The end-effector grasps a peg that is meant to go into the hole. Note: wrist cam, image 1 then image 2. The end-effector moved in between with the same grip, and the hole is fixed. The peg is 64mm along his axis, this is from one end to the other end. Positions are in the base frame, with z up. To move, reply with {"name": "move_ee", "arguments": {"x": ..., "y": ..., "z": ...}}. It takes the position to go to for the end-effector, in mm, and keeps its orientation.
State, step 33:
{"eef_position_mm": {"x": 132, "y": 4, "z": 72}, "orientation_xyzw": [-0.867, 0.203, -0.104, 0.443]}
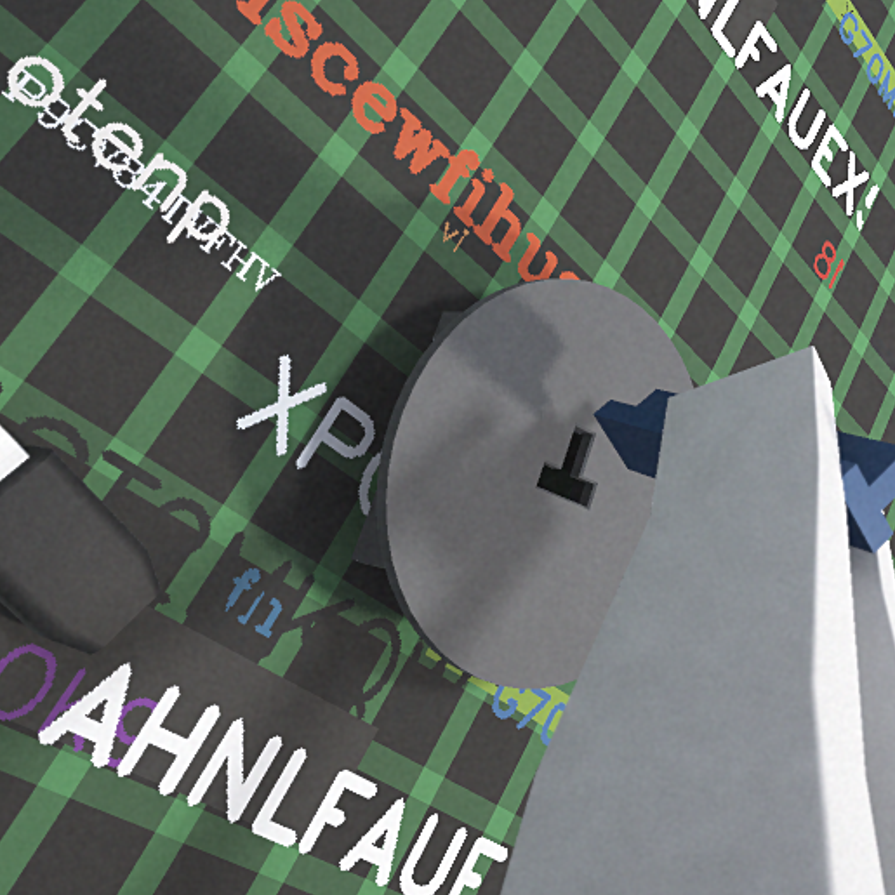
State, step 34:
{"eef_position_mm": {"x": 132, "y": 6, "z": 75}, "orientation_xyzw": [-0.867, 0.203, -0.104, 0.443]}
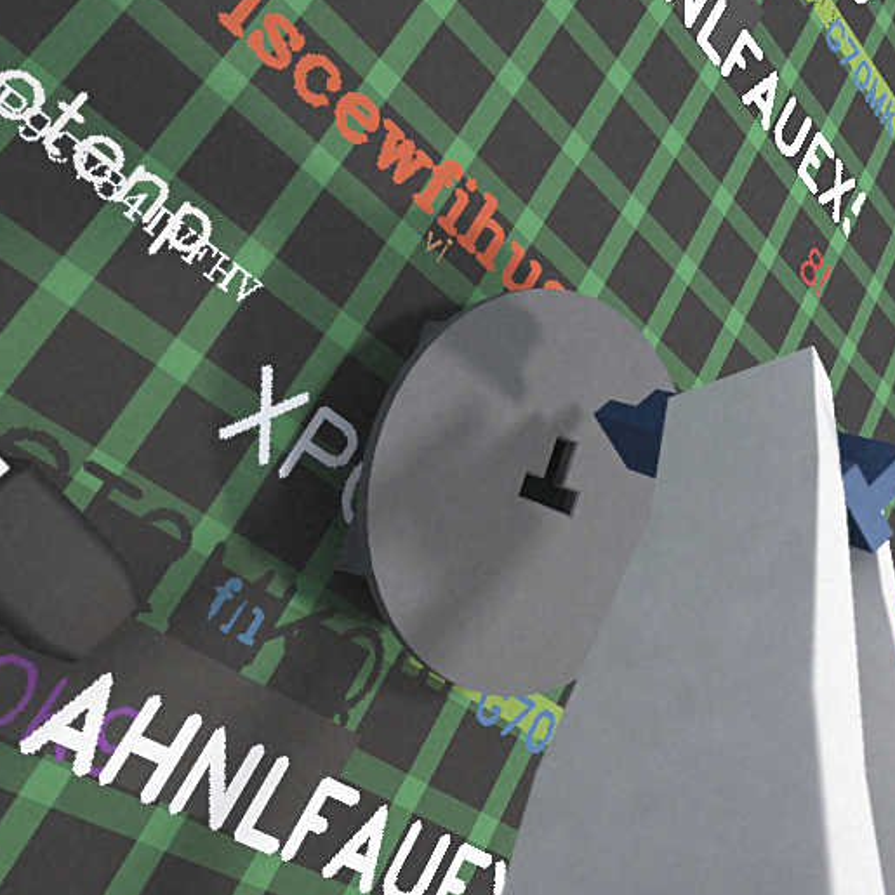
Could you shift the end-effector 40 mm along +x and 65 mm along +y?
{"name": "move_ee", "arguments": {"x": 172, "y": 71, "z": 75}}

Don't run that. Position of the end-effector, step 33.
{"x": 132, "y": 4, "z": 72}
